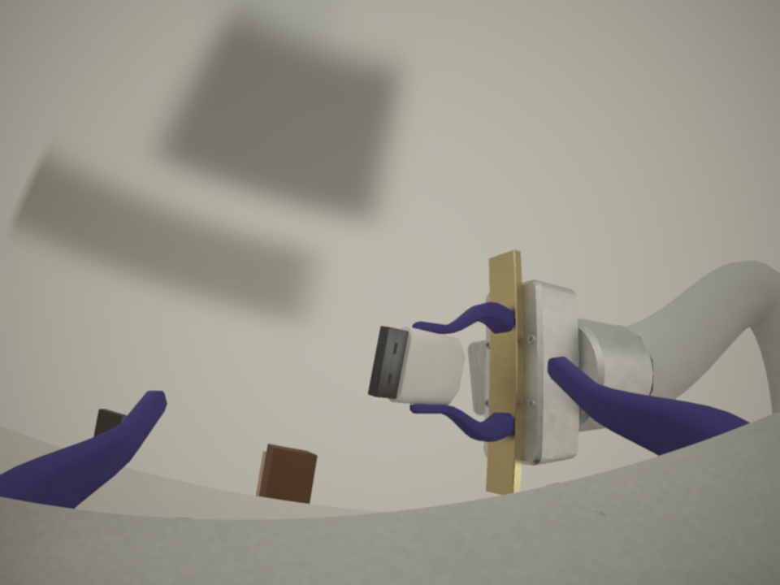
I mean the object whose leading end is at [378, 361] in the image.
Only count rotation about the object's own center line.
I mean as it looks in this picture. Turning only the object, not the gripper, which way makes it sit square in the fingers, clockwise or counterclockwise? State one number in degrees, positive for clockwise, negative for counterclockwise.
-10

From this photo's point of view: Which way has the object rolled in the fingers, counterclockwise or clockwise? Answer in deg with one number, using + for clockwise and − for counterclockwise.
10

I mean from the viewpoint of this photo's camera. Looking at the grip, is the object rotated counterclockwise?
no

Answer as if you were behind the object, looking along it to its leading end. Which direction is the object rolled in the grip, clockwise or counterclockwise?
counterclockwise
